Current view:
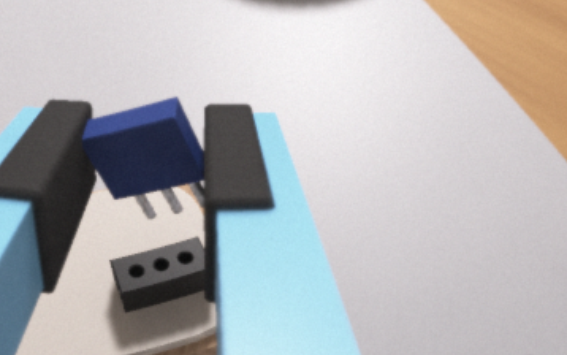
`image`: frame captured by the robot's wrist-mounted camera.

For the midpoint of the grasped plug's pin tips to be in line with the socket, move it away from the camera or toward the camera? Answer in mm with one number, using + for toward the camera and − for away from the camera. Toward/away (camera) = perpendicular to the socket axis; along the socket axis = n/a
+0.9
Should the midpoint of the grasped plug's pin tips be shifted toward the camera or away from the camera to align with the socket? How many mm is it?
toward, 0.9 mm
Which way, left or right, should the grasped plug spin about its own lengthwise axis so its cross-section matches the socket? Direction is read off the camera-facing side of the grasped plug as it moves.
right
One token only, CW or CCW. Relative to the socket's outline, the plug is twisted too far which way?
CW
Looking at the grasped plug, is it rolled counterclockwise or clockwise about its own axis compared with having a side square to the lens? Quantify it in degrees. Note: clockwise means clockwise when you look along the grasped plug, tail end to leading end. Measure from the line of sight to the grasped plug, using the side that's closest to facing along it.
clockwise, 23 degrees
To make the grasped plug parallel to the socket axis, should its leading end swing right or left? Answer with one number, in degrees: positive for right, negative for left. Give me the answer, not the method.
-19
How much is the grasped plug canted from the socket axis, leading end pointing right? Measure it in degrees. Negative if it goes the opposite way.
+19
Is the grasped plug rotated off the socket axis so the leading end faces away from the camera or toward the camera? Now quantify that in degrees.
toward, 11 degrees
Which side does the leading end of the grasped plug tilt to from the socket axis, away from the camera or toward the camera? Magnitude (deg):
toward, 11 degrees
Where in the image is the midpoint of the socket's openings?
[161, 264]
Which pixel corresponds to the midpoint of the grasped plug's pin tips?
[178, 210]
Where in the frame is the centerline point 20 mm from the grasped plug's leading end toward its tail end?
[132, 127]
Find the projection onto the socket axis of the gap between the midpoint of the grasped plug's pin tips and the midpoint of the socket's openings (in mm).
17.9 mm
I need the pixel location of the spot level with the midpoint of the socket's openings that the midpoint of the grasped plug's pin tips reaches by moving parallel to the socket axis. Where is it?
[180, 259]
